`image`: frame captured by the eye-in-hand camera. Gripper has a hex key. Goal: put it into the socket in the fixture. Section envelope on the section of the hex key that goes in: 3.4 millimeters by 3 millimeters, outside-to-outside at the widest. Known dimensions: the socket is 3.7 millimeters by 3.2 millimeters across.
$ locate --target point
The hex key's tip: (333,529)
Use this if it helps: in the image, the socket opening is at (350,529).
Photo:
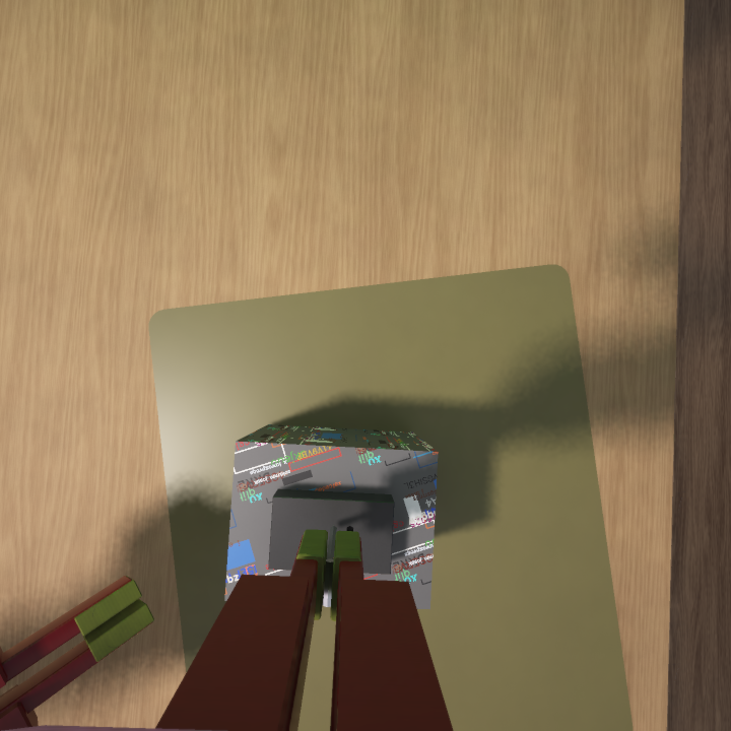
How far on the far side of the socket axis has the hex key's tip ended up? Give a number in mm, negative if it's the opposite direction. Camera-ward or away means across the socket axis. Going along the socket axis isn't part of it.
-1.5
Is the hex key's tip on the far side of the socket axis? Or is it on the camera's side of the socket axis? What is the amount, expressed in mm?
Camera's side, 1.5 mm
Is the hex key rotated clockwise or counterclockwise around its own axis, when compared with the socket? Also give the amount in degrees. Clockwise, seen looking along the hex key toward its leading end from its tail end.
Can't tell exactly from this view: probably between 8° clockwise and 24° counterclockwise. A closer look or another angle would help.
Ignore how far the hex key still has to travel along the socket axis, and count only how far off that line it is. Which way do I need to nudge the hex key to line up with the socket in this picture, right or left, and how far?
Right, 7.6 mm
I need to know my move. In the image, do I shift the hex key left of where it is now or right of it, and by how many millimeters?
Right of it, 7.6 mm
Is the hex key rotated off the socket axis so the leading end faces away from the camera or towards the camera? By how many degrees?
0°
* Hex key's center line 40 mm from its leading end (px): (329,564)
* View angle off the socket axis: 18°
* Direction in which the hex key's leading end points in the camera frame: [-0.04, 0.04, 1.00]
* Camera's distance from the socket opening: 22.5 cm
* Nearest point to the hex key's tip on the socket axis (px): (350,533)
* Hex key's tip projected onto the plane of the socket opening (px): (333,525)
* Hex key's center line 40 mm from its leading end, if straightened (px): (329,564)
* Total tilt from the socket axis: 0°
